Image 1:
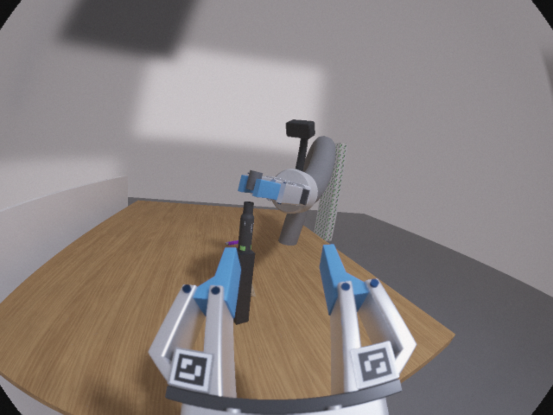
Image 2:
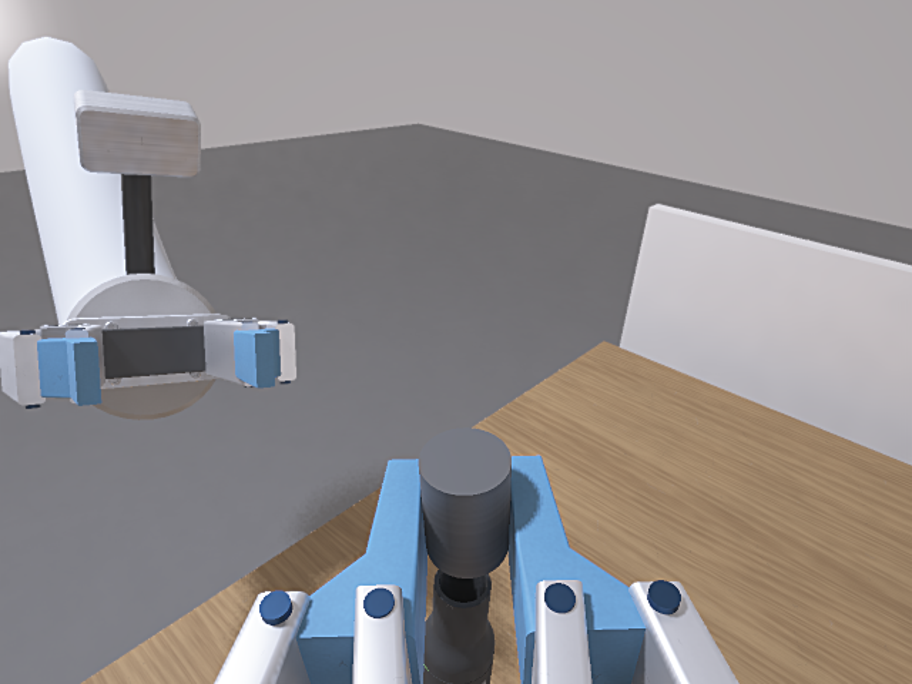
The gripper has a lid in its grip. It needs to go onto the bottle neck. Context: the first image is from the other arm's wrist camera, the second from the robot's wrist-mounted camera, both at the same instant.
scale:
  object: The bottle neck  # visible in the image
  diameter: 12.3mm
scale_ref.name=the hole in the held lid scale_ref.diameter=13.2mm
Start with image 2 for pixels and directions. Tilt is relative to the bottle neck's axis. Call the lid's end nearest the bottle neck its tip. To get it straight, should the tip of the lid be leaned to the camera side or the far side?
Lean it 5.5° to the camera side.

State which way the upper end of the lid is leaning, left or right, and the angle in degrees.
Left, 4.4 degrees

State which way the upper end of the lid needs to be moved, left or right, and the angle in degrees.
Right, 4.4 degrees

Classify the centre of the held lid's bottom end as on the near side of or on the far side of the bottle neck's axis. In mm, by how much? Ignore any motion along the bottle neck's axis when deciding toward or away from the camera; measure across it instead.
3.1 mm to the near side
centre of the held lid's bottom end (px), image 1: (252, 189)
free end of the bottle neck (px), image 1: (249, 202)
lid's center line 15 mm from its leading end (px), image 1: (255, 177)
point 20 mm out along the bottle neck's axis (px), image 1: (250, 185)
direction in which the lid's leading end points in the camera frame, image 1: [-0.25, 0.96, 0.15]
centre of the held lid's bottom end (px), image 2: (467, 542)
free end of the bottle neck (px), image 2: (462, 581)
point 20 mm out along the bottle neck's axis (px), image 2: (468, 512)
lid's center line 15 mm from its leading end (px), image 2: (465, 489)
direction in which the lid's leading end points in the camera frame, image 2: [0.03, 0.83, 0.56]
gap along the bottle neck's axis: 15.1 mm
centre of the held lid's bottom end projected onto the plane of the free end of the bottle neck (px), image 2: (462, 594)
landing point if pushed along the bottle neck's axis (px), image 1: (250, 202)

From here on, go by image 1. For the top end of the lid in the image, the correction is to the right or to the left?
left

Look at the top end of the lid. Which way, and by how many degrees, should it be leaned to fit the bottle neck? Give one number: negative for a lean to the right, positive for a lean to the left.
+7.0°
